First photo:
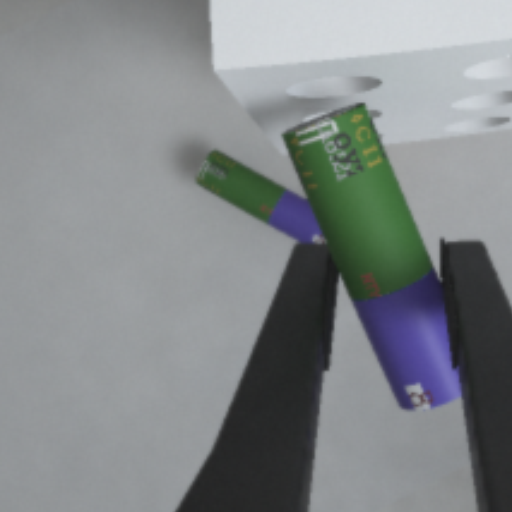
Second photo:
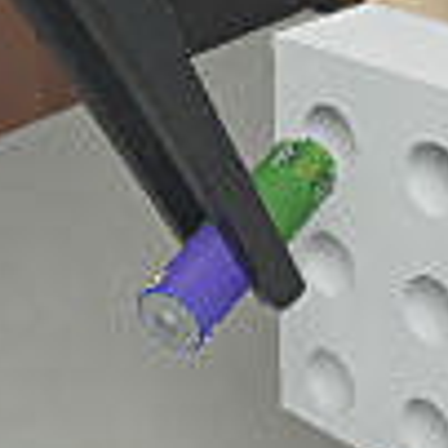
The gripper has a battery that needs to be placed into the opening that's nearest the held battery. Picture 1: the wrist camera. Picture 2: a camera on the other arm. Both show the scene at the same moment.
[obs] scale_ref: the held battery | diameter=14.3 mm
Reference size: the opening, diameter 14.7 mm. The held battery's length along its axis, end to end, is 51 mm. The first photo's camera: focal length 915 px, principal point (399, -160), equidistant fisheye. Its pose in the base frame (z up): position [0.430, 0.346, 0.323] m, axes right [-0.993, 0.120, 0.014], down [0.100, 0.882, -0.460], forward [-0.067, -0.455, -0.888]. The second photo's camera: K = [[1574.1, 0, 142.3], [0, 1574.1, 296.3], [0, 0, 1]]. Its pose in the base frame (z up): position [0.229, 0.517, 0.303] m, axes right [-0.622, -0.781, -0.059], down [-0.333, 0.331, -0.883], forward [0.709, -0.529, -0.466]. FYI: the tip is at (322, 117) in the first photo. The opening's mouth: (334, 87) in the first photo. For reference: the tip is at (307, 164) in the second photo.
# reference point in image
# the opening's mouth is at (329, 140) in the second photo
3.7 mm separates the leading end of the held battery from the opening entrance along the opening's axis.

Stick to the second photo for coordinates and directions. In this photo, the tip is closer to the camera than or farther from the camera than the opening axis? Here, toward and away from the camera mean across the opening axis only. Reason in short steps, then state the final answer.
The second photo: tip at (307, 164), opening at (329, 140)
The first photo: tip at (322, 117), opening at (334, 87)
Let g be the gap along the axis, d the offset away from the second photo's camera, and s the offset downward in the second photo
s ≈ 2.7 mm
In the second photo it looks 5.7 mm out along the axis: 0.76 g + 0.65 d = 5.7
In the first photo it looks -2.3 mm across the axis (right is positive): -0.85 d + 0.53 s = -2.3
Solving: g = 3.7 mm, d = 4.4 mm
Answer: Farther
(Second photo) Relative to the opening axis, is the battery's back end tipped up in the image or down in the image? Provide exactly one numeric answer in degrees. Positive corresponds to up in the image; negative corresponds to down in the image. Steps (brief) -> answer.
Tip at (307, 164)
50 mm back along its center line: (169, 321)
If it were straight, that would be at (104, 244)
The difference has a component of 95.0 px down in the image
At about 5.59 px/mm, that's 95.0 / 5.59 = 17.0 mm
Its back end leans asin(17.0 / 50) = 20° that way, so its tip points up in the image
Answer: -20
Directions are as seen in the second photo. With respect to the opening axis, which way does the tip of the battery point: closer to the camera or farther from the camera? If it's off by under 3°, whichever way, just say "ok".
Farther
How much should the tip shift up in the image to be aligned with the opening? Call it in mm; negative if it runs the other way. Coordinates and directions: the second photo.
2.7
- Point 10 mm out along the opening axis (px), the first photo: (340, 150)
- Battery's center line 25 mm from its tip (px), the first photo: (381, 259)
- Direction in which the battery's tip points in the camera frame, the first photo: [-0.37, -0.91, 0.19]
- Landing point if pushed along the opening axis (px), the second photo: (320, 159)
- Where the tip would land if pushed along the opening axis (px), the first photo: (320, 94)
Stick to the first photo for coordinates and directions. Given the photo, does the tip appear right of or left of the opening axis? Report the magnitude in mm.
2.3 mm left
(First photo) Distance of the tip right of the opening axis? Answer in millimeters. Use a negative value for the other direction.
-2.3
